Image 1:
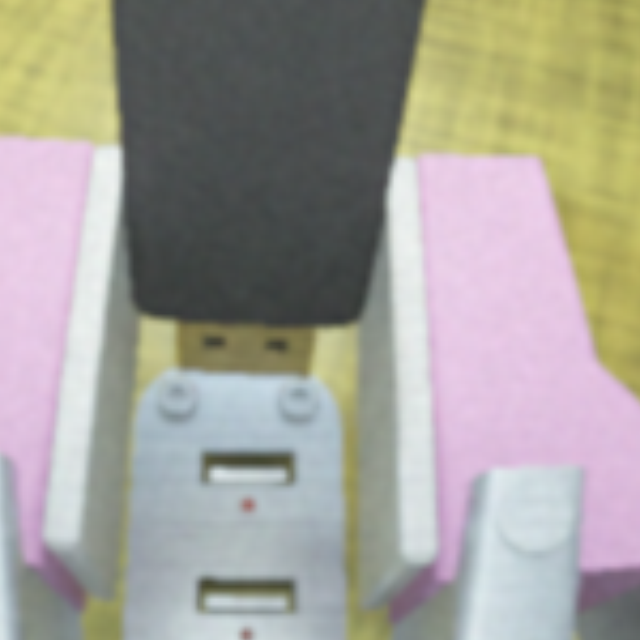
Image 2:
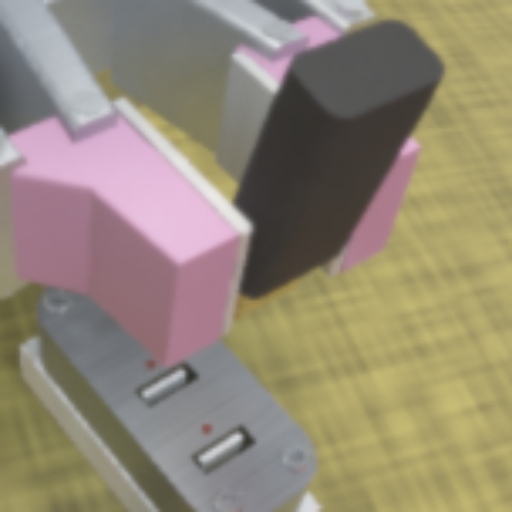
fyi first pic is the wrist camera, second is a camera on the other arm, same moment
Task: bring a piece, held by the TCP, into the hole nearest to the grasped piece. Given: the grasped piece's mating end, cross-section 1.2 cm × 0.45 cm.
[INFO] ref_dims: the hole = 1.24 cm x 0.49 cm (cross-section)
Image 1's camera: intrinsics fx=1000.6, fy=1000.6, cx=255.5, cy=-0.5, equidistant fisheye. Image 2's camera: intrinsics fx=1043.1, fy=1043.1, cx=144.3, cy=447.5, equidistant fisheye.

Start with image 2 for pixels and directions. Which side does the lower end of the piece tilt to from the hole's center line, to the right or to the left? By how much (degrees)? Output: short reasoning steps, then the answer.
Lower end at (257, 293)
50 mm back along its center line: (364, 77)
If it were straight, that would be at (319, 27)
The difference has a component of 54.4 px to the right
At about 8.88 px/mm, that's 54.4 / 8.88 = 6.1 mm
Its top leans asin(6.1 / 50) = 7° that way, so its lower end points to the left
Final answer: Left, 7°
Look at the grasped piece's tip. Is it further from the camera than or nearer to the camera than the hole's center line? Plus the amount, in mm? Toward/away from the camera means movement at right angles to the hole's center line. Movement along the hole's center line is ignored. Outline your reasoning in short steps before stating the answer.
Image 2: lower end at (257, 293), hole at (223, 449)
Image 1: lower end at (244, 356), hole at (248, 467)
Let g be the gap along the axis, d the offset away from image 2's camera, and s the offset to the right in image 2
s ≈ -0.8 mm
In image 2 it looks 24.0 mm out along the axis: 0.51 g + 0.86 d = 24.0
In image 1 it looks 10.1 mm out along the axis: 0.27 g - 0.64 d + 0.72 s = 10.1
Solving: g = 43.9 mm, d = 1.9 mm
Final answer: Further, 1.9 mm
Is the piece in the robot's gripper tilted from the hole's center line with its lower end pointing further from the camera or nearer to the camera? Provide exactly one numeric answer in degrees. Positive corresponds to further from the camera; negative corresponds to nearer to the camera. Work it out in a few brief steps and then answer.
Lower end at (257, 293)
50 mm back along its center line: (364, 77)
If it were straight, that would be at (319, 27)
The difference has a component of 32.5 px nearer to the camera
At about 5.16 px/mm, that's 32.5 / 5.16 = 6.3 mm
Its top leans asin(6.3 / 50) = 7° that way, so its lower end points further from the camera
Final answer: 7
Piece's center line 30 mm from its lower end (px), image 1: (259, 121)
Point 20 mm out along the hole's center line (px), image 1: (250, 420)
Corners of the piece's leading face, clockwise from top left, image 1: (179, 333), (310, 339), (310, 380), (175, 374)
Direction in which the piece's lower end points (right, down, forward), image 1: [-0.04, 0.79, 0.61]
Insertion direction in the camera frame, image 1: [-0.02, 0.68, 0.74]
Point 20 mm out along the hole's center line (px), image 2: (238, 390)
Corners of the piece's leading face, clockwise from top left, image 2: (217, 298), (279, 265), (296, 287), (234, 321)
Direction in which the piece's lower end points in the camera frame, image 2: [-0.15, 0.35, 0.92]
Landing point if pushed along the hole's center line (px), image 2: (221, 439)
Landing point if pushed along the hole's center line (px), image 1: (240, 480)
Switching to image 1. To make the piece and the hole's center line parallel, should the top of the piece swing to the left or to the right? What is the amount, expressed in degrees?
Left, 1°
